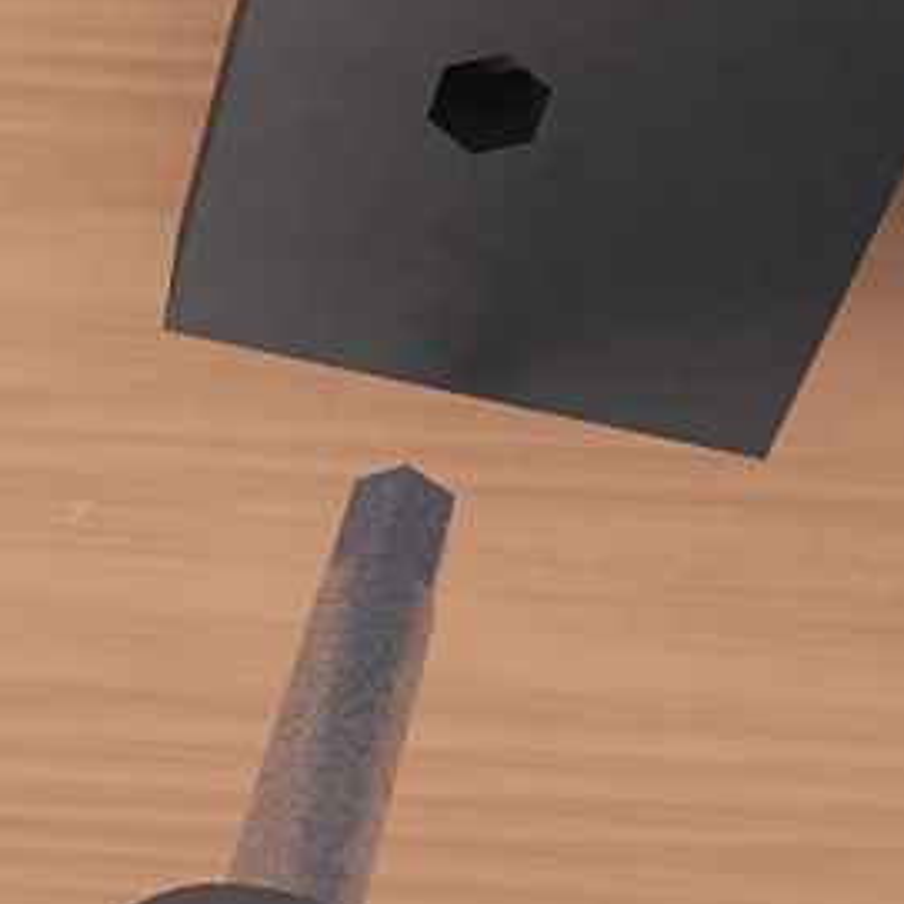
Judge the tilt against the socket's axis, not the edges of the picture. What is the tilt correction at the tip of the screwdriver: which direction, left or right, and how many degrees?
Left, 8°
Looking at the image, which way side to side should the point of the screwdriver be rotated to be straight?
Left
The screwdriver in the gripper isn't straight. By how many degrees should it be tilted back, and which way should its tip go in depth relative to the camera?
7°, tip toward the camera
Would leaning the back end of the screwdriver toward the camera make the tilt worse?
Yes
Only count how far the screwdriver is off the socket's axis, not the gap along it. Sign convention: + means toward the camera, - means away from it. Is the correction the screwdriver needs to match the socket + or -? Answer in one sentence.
The correction is +.
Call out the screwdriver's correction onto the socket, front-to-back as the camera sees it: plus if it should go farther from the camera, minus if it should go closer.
-20.2 mm
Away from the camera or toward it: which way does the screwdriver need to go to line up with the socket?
toward
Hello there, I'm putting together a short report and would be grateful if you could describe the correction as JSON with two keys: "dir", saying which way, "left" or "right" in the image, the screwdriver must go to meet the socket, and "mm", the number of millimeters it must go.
{"dir": "right", "mm": 4.9}
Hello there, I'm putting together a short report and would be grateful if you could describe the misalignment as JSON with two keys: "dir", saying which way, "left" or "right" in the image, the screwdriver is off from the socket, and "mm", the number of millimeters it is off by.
{"dir": "left", "mm": 4.9}
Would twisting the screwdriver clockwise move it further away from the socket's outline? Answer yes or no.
No
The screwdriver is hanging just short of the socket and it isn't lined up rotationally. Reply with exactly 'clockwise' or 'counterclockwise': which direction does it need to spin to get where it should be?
clockwise
